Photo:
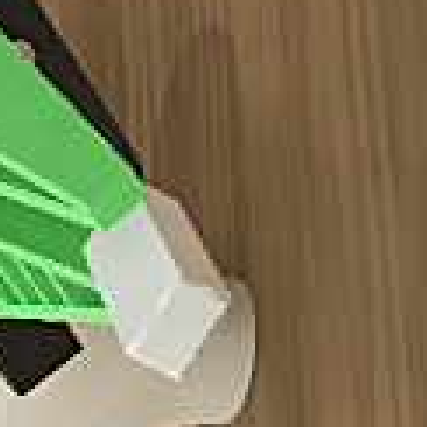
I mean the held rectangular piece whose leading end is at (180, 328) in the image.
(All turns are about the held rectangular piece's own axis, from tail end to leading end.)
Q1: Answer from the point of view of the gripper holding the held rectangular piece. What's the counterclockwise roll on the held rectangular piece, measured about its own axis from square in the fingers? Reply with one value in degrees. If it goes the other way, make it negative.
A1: -28
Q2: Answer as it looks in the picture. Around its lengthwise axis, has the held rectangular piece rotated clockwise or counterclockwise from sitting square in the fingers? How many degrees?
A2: Counterclockwise, 28°
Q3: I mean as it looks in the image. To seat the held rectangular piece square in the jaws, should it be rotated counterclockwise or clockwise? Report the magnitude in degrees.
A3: Clockwise, 28°
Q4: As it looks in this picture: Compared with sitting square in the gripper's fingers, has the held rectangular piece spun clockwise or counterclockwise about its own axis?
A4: Counterclockwise
